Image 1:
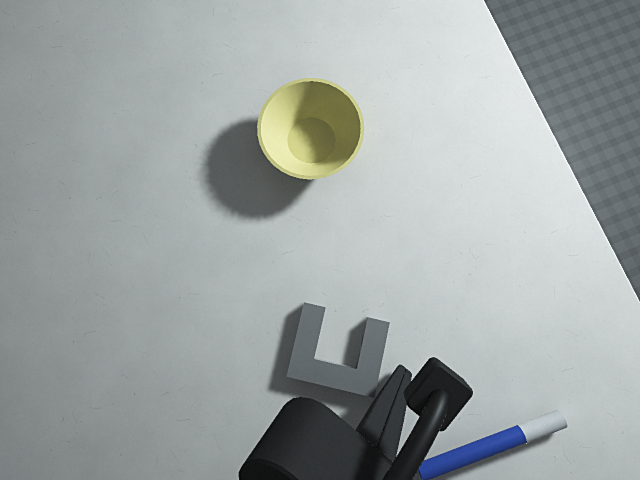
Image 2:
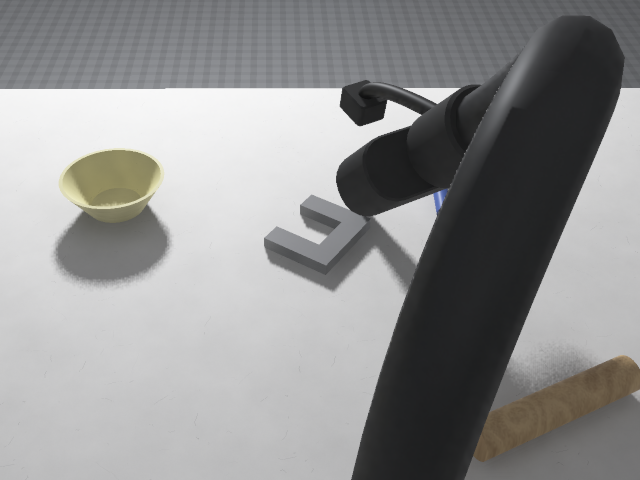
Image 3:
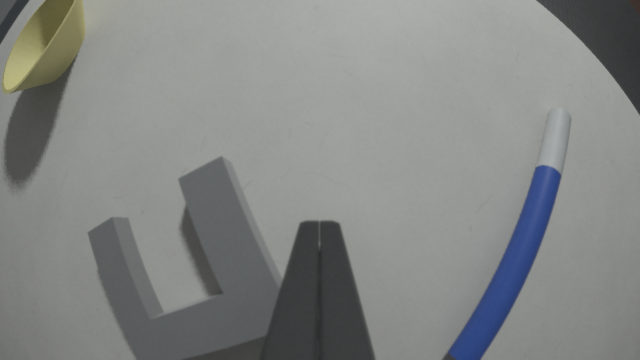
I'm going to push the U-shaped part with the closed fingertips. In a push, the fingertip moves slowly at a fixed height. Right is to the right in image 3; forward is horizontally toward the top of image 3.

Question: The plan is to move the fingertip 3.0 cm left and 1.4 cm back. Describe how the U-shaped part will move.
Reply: It slides along with almost no turn.

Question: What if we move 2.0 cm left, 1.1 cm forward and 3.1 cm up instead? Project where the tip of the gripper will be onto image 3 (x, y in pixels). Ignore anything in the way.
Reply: [246, 185]

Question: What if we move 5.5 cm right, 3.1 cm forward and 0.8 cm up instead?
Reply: [457, 141]
